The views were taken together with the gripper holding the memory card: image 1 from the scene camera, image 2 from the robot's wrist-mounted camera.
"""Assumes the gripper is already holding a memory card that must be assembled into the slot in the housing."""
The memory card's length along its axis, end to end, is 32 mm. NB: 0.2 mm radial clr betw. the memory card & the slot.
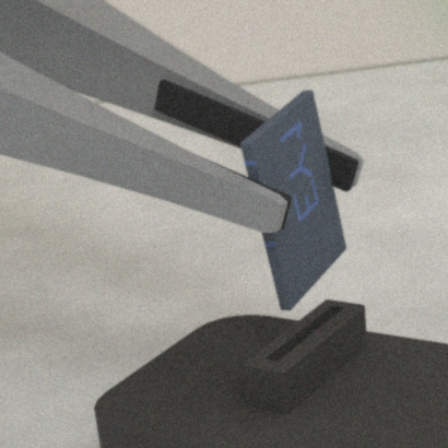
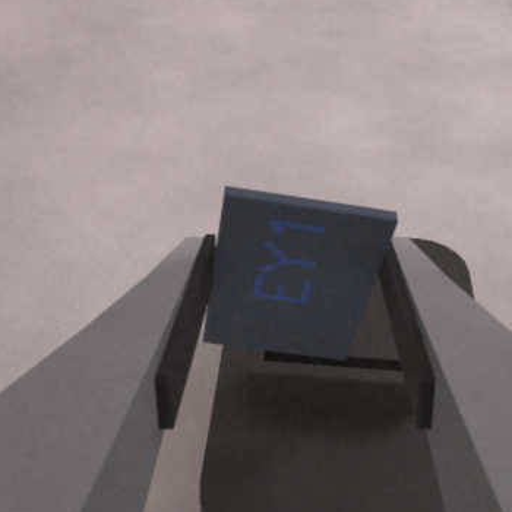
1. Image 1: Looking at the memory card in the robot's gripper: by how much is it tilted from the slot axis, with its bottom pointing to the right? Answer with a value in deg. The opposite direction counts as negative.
8
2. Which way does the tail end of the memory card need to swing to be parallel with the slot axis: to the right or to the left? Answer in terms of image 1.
right
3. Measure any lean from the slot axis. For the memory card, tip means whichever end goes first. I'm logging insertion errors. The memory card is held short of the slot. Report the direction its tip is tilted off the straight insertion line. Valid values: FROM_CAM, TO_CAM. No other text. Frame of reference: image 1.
FROM_CAM
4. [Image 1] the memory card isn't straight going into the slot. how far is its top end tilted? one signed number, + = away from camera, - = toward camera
-4°
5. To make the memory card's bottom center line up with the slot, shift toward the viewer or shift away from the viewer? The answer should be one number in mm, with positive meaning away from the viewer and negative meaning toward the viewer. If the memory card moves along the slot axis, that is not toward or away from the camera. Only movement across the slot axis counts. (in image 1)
-10.6
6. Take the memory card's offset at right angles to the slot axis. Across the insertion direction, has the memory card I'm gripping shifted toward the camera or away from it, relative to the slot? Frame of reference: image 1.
It has shifted away from the camera.
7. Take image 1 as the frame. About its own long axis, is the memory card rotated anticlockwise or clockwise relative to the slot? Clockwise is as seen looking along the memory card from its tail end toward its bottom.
anticlockwise
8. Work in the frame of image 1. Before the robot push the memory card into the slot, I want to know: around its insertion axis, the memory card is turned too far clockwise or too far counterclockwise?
Too far counterclockwise
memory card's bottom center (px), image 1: (315, 279)
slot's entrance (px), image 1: (306, 332)
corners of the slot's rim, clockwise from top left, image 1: (264, 358), (332, 305), (344, 307), (277, 361)
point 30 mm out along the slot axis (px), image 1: (293, 170)
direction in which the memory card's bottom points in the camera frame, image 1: [0.24, 0.87, 0.44]
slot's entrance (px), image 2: (333, 360)
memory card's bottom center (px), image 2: (275, 347)
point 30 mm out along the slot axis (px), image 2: (352, 223)
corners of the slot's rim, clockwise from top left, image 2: (264, 349), (403, 360), (404, 371), (263, 360)
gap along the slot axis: 5.8 mm
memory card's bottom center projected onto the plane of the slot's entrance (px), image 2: (273, 370)
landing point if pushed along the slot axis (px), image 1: (317, 308)
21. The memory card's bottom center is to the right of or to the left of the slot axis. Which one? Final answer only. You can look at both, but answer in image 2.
left
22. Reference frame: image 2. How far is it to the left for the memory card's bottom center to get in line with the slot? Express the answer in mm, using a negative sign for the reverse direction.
-10.2
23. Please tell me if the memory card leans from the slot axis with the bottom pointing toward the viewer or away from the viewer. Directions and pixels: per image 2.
away
